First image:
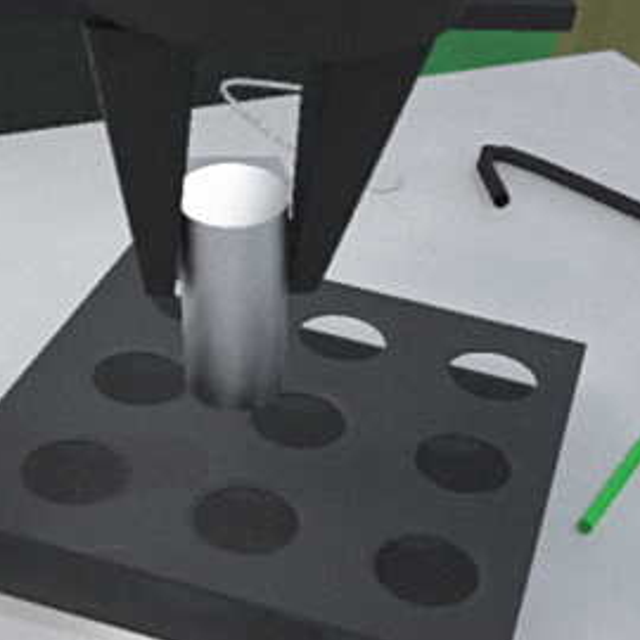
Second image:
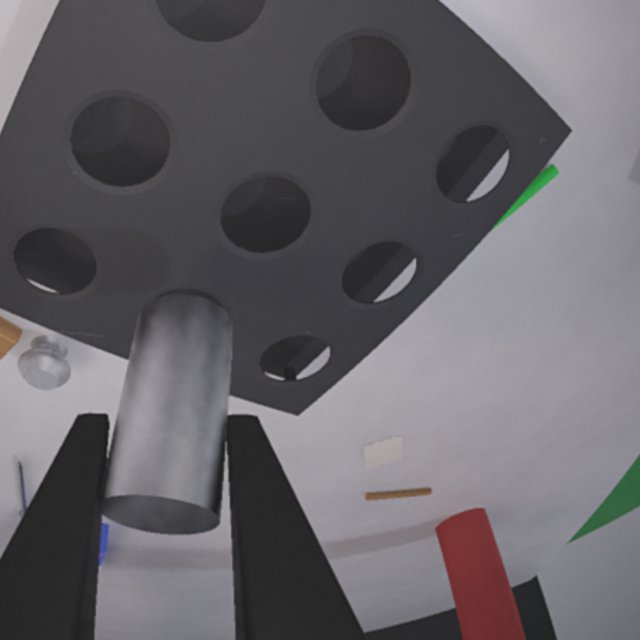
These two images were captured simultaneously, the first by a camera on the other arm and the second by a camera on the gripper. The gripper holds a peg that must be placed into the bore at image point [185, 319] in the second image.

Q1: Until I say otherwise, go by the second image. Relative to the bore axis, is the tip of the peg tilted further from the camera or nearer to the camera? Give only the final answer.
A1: nearer
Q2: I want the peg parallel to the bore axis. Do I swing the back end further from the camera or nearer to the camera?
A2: nearer
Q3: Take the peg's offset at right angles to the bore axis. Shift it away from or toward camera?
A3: Away
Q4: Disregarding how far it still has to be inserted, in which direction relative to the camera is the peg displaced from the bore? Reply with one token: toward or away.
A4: toward
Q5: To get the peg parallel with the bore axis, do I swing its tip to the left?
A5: yes
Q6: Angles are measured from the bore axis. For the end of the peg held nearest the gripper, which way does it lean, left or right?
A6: left
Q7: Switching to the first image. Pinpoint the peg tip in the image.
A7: (235, 378)
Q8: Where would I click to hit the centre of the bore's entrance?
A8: (246, 517)
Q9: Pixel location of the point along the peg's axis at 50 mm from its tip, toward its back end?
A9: (233, 196)
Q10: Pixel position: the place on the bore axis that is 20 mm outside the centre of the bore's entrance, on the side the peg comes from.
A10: (254, 451)
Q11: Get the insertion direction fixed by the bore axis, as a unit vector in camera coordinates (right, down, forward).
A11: [-0.11, 0.75, 0.65]
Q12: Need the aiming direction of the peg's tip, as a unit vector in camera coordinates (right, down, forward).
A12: [-0.02, 0.69, 0.72]
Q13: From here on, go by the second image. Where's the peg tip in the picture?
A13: (185, 326)
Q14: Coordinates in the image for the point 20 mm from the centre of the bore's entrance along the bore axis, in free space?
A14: (185, 368)
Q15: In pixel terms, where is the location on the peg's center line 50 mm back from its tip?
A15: (158, 514)
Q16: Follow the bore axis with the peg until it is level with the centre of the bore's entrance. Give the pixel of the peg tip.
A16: (184, 265)
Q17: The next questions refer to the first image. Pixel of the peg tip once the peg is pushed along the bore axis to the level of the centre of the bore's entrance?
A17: (227, 460)
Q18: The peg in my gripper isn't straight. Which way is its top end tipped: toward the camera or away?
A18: Toward the camera.
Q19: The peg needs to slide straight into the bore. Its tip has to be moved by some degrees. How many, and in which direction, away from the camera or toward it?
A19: 6 degrees, toward the camera.
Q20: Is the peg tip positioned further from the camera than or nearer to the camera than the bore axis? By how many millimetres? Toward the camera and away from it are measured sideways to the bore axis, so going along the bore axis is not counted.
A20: further, 22 mm
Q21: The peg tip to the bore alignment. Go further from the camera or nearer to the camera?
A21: nearer
